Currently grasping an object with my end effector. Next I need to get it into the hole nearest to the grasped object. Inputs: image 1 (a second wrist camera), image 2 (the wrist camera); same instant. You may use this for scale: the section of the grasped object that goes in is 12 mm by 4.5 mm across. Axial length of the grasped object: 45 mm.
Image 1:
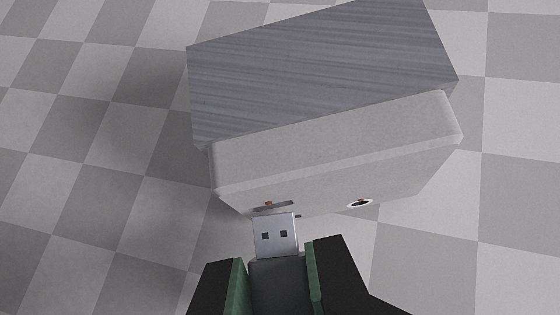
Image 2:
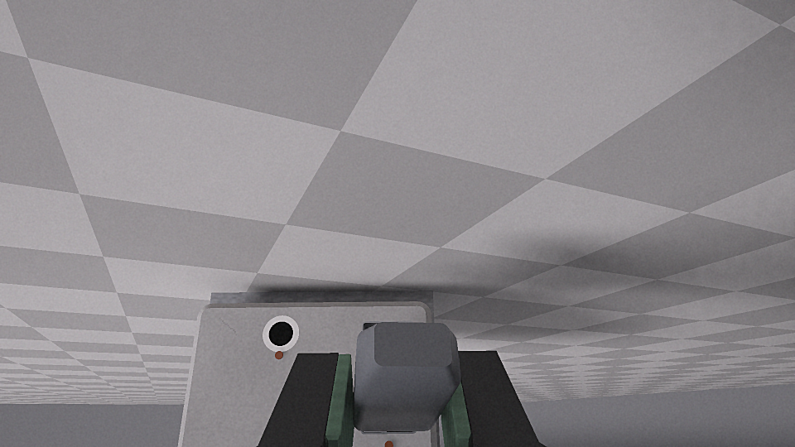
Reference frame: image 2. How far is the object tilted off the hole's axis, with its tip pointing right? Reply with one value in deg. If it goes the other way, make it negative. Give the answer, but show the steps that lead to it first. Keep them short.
Tip at (388, 421)
30 mm back along its center line: (402, 377)
If it were straight, that would be at (388, 420)
The difference has a component of 13.6 px right
At about 5.72 px/mm, that's 13.6 / 5.72 = 2.4 mm
Its back end leans asin(2.4 / 30) = 5° that way, so its tip points left
Final answer: -5
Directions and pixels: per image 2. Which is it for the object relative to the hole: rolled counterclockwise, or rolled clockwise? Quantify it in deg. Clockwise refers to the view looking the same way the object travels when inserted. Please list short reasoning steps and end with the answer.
Across its tip, its midline runs from (362, 421) to (414, 421)
Matched to the hole, that would run from (362, 421) to (414, 421)
So it's rolled about 0°
Final answer: 0°
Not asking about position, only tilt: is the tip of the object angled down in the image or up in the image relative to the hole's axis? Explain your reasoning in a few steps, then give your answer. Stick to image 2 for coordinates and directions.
Tip at (388, 421)
30 mm back along its center line: (402, 377)
If it were straight, that would be at (388, 420)
The difference has a component of 43.3 px up in the image
At about 6.09 px/mm, that's 43.3 / 6.09 = 7.1 mm
Its back end leans asin(7.1 / 30) = 14° that way, so its tip points down in the image
Final answer: down
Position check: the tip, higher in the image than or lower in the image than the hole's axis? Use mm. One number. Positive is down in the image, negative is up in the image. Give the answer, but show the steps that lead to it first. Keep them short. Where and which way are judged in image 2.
Tip at (388, 421), hole at (388, 420)
Gap along the axis ≈ 2.3 mm
Pushed straight in, it lands at (388, 421)
Its miss has a component of 0.7 px down in the image
Scale that way ≈ 4.62 px/mm
Offset = 0.7 / 4.62 = 0.2 mm
Final answer: +0.2
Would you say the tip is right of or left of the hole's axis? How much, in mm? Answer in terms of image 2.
0.0 mm
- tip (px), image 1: (273, 214)
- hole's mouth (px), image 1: (272, 206)
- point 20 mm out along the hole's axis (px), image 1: (283, 277)
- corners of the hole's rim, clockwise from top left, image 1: (249, 209), (291, 199), (293, 203), (253, 212)
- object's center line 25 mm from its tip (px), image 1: (284, 304)
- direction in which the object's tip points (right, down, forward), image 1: [-0.12, -0.98, 0.14]
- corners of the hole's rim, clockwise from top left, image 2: (362, 409), (414, 408), (415, 431), (361, 432)
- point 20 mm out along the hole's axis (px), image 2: (388, 420)
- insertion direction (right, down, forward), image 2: [-0.01, 0.39, 0.92]
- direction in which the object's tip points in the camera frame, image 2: [-0.09, 0.59, 0.80]
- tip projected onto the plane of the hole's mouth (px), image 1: (271, 206)
